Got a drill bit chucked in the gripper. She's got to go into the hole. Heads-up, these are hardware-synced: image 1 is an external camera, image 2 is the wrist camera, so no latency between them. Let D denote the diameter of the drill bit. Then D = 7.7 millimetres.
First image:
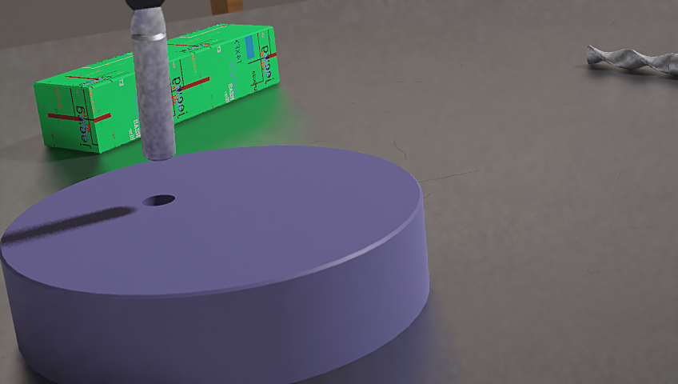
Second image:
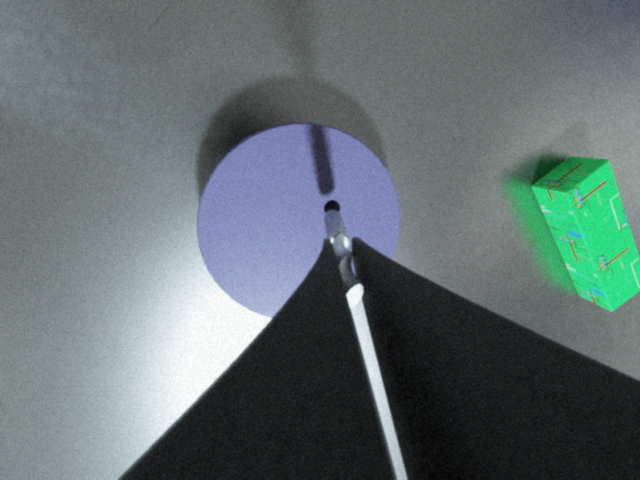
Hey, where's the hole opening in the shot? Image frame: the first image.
x=158, y=200
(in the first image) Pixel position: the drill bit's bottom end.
x=159, y=155
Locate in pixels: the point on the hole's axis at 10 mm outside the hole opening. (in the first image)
x=152, y=160
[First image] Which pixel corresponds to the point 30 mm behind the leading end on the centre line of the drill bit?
x=148, y=32
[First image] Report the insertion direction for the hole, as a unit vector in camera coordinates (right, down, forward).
[0.10, 0.94, 0.32]
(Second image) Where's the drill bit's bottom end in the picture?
x=332, y=217
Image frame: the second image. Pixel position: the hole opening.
x=332, y=208
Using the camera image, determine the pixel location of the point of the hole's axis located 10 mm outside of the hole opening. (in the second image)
x=337, y=213
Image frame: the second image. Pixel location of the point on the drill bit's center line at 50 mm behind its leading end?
x=345, y=267
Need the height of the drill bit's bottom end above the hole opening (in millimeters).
11.6 mm
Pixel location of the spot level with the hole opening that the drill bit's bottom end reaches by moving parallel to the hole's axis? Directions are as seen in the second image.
x=326, y=211
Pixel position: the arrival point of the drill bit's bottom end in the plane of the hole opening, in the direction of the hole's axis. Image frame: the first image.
x=166, y=202
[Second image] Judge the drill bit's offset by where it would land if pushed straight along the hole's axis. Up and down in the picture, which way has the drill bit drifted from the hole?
Down
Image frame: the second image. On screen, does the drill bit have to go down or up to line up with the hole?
Up
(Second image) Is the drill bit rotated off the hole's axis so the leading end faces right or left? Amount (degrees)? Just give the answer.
Right, 10 degrees
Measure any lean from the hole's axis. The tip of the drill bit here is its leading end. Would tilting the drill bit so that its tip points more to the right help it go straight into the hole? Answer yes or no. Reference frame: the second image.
no
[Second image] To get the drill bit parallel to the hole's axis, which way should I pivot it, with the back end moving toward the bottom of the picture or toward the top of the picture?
Up
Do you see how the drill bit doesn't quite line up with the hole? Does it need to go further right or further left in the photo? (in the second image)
It needs to go further right.
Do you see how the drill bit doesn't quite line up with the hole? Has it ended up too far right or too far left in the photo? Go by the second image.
It's ended up too far left.
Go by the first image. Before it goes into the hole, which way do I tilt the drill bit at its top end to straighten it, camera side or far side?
Far side
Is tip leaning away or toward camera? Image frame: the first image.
away
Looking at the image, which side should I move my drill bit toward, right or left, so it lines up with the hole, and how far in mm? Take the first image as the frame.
Left, 1.8 mm
